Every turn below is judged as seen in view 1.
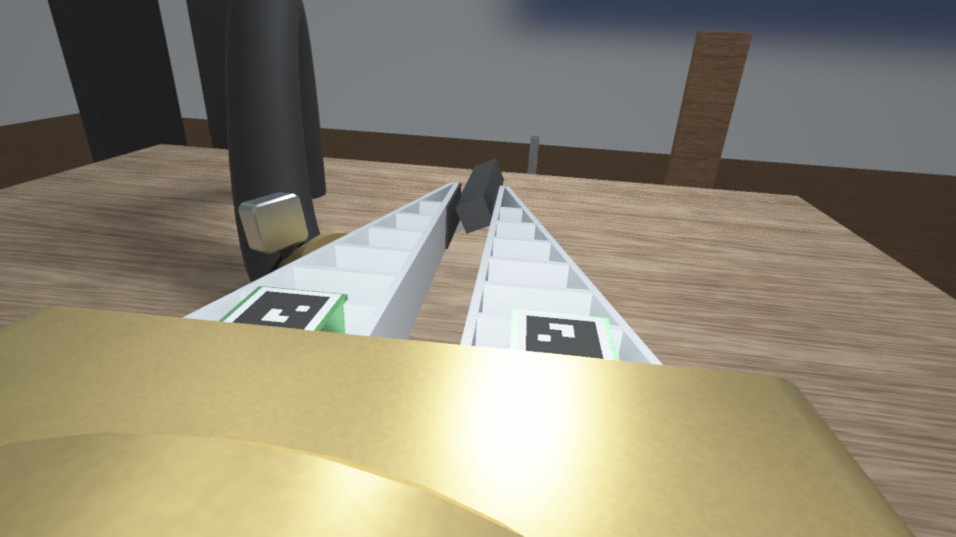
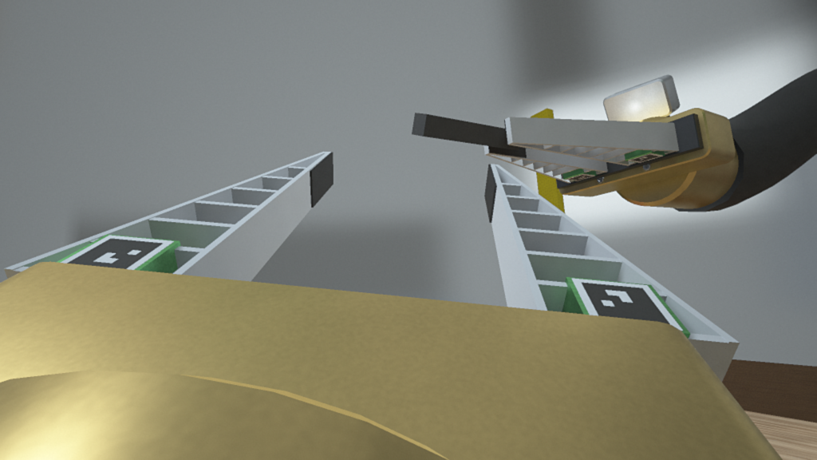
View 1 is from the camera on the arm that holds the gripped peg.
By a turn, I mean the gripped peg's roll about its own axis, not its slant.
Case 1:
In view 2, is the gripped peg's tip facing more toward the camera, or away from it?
Toward

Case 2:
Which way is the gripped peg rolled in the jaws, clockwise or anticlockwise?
Anticlockwise

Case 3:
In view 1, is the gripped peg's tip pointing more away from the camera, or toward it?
Away
